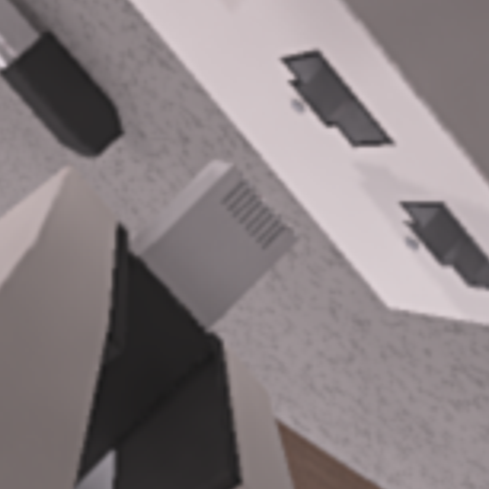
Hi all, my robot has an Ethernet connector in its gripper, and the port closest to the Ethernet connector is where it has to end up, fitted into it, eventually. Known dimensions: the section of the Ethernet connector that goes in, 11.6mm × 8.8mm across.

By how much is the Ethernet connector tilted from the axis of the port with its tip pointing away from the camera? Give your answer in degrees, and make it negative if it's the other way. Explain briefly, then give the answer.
If it were straight, the Ethernet connector would be seen about 71° from end-on
It's seen about 80° from end-on
Its back end leans 80 - 71 = 9° away from the camera, so its tip points toward the camera
Answer: -9
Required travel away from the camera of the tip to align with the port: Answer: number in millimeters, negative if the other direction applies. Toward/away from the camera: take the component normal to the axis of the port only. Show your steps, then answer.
Tip at (257,197), port at (336,100)
Gap along the axis ≈ 12.5 mm
Pushed straight in, it lands at (327,125)
Its miss has a component of 24.7 px away from the camera
Scale that way ≈ 3.63 px/mm
Offset = 24.7 / 3.63 = 6.8 mm
Answer: -6.8
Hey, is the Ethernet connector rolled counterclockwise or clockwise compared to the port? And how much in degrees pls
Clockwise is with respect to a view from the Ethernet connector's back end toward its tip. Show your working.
Across its tip, its midline runs from (224,161) to (289,233)
Matched to the port, that would run from (224,161) to (289,233)
So it's rolled about 0°
Answer: 0 degrees
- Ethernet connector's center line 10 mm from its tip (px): (195,258)
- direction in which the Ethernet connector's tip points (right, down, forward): [0.72, -0.68, 0.11]
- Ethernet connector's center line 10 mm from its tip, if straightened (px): (198,258)
